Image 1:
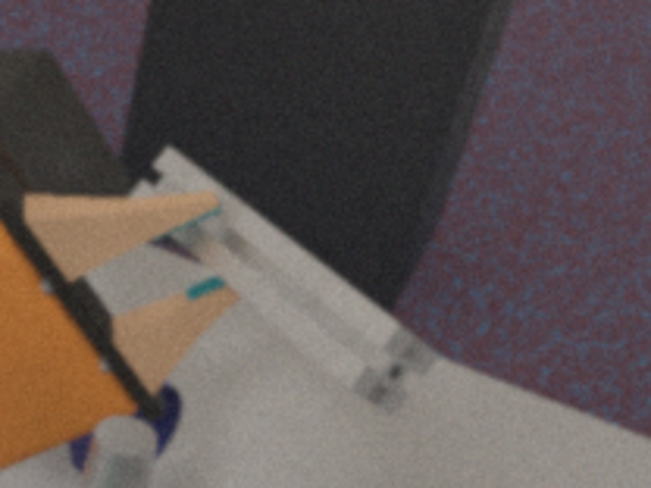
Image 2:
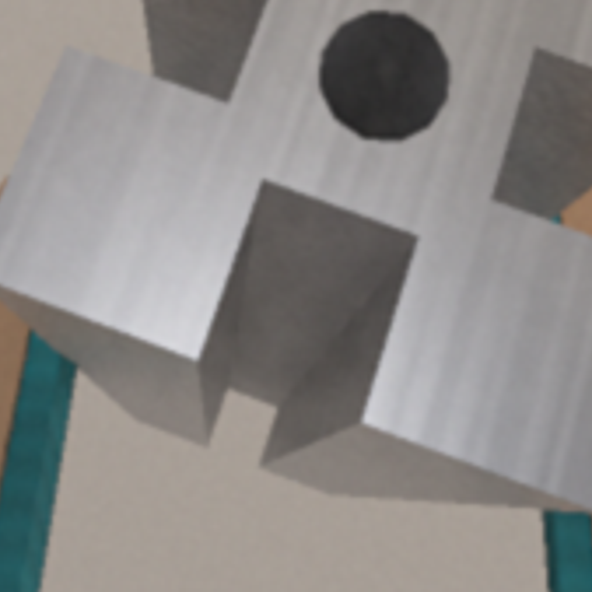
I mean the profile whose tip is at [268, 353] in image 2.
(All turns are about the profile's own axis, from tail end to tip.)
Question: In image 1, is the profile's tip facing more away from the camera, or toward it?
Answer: toward

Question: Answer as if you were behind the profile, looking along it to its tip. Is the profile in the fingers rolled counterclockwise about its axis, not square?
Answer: no

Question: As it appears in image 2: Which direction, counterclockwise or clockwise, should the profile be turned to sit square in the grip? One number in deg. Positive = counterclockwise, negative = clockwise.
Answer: +18

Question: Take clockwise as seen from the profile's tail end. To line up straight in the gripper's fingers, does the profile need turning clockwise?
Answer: no

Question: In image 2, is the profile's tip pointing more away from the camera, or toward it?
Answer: away

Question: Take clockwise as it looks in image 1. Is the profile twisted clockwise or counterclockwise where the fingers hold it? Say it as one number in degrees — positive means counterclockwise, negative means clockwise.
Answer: +18
